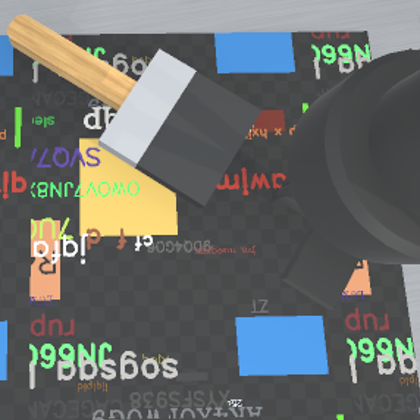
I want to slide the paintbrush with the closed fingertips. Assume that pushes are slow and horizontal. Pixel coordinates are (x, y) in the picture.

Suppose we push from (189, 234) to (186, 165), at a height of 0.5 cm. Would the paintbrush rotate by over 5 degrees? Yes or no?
Yes
